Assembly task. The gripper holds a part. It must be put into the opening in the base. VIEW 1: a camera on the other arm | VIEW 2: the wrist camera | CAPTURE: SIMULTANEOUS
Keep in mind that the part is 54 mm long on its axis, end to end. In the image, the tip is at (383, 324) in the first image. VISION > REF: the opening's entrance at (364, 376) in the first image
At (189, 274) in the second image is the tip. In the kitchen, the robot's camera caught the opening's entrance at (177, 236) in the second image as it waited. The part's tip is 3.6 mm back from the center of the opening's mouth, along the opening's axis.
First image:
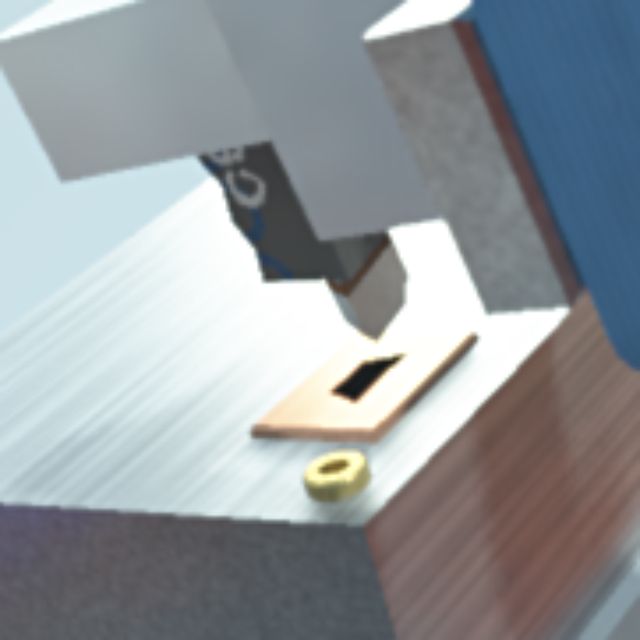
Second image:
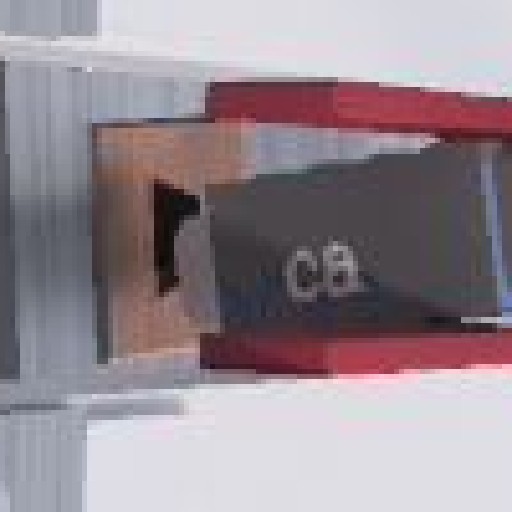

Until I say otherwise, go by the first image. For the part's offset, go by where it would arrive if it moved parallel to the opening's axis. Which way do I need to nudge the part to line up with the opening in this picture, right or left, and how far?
Left, 2.7 mm

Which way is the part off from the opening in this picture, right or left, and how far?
Right, 2.7 mm

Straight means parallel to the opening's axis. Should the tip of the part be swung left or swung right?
It should be swung left.

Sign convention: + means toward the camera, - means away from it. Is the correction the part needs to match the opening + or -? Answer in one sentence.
The correction is +.

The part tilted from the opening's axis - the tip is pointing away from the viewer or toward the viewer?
Away

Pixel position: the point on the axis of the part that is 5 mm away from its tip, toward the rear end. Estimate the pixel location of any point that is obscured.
(359, 275)

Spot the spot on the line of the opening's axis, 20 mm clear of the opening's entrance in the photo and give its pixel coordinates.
(300, 151)

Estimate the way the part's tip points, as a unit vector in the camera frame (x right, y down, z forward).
[0.36, 0.71, 0.60]

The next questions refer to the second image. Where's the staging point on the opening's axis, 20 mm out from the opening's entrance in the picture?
(347, 259)

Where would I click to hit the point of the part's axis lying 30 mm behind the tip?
(474, 230)

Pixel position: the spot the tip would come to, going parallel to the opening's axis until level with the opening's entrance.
(160, 270)

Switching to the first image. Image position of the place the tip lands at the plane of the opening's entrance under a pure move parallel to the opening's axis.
(394, 363)

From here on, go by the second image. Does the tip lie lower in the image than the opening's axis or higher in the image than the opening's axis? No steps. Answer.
Lower

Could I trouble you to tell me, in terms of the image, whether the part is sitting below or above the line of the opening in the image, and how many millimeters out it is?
Below, 2.7 mm
